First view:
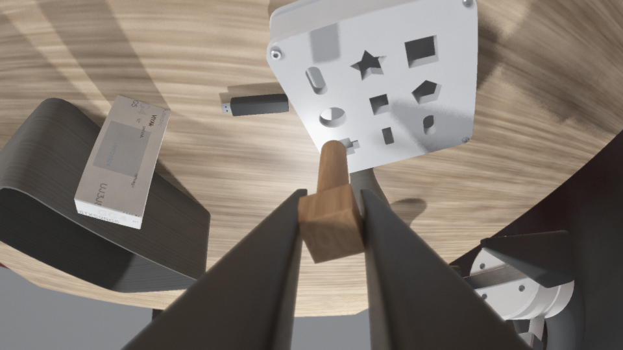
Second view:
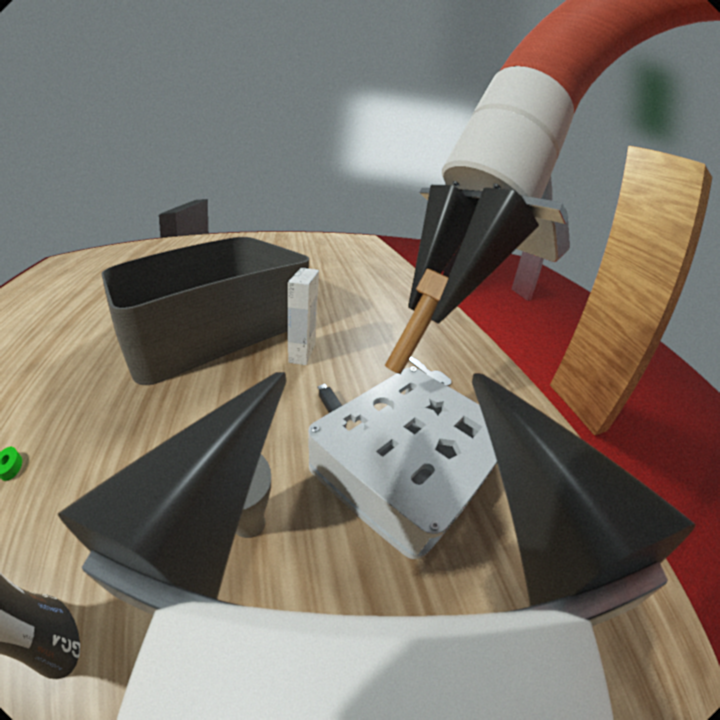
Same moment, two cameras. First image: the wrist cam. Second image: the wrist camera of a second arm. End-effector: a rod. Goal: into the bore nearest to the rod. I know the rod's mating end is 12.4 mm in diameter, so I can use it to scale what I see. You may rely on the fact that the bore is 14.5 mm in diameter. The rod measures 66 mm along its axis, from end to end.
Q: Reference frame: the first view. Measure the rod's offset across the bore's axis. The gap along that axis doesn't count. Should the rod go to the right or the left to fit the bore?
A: It should go to the right.
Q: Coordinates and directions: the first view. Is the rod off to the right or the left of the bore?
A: It's off to the left.
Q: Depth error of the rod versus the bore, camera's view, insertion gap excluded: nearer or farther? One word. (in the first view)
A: nearer
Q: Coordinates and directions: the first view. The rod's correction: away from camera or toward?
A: Away from the camera.
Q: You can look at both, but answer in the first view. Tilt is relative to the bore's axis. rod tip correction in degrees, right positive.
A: -3
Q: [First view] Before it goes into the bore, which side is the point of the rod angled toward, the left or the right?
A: It's angled toward the right.
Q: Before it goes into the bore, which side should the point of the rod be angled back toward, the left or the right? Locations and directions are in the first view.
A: It should be angled back toward the left.
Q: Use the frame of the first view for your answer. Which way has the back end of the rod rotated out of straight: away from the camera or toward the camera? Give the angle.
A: Toward the camera, 29°
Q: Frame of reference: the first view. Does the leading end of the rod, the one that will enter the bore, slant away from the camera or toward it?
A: away
